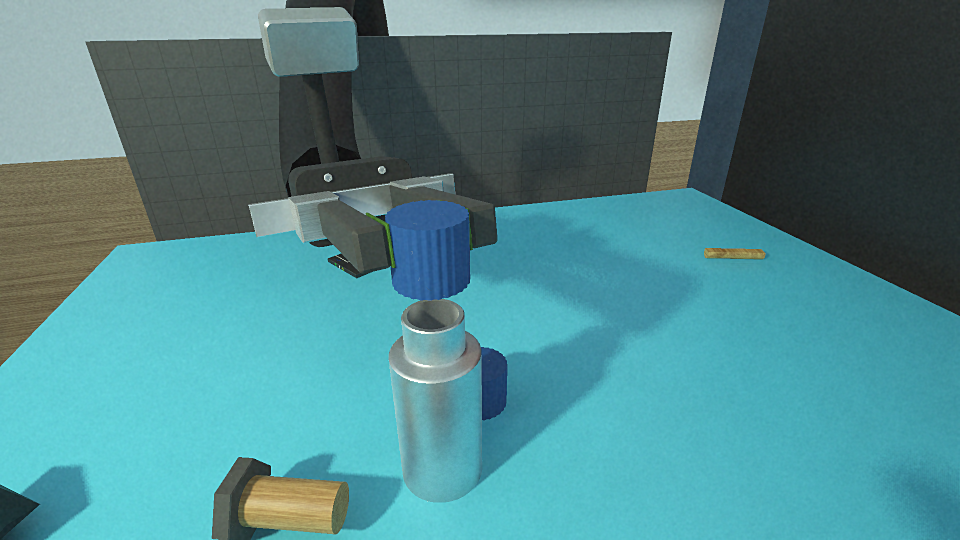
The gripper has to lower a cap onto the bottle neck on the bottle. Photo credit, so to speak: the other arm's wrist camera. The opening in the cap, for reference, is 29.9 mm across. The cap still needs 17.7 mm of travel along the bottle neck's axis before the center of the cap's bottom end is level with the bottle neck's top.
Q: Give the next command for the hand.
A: It's lined up and straight, so push it straight on.
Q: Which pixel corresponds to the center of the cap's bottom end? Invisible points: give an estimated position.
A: (431, 280)
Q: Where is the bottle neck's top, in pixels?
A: (432, 314)
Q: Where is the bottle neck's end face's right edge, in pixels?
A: (463, 312)
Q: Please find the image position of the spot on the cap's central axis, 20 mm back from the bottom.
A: (428, 238)
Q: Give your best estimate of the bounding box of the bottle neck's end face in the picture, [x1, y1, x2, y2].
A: [402, 298, 463, 332]
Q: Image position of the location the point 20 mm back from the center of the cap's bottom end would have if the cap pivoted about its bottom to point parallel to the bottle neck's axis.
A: (428, 238)
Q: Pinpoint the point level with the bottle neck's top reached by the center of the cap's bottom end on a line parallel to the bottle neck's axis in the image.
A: (433, 314)
